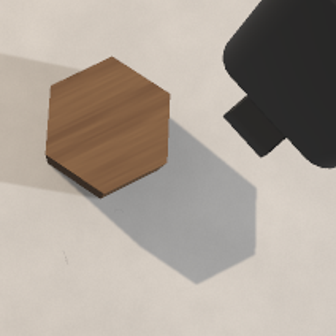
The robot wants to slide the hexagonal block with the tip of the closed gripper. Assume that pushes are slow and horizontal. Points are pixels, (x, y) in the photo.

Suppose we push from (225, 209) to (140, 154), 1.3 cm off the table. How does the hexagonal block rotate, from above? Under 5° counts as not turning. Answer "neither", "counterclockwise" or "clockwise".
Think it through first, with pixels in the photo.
In the photo, it goes mostly left.
The center of mass is at (106, 130).
The push's line passes through the center of mass.
Pushing left, through the center of mass, slides it with almost no turn.
Answer: neither
